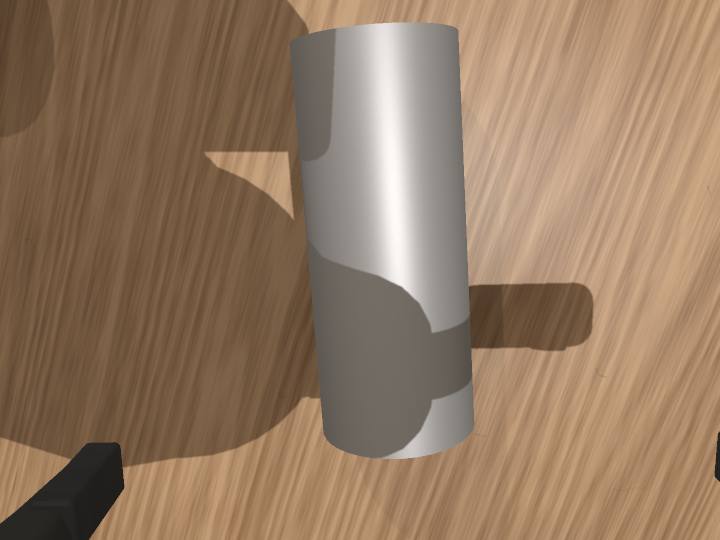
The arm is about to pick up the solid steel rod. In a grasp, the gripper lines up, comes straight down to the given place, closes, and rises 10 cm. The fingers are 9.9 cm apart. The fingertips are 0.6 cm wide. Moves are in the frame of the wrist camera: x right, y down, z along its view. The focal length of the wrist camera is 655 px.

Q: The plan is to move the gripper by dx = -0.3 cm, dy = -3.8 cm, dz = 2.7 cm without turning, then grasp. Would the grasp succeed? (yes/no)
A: no
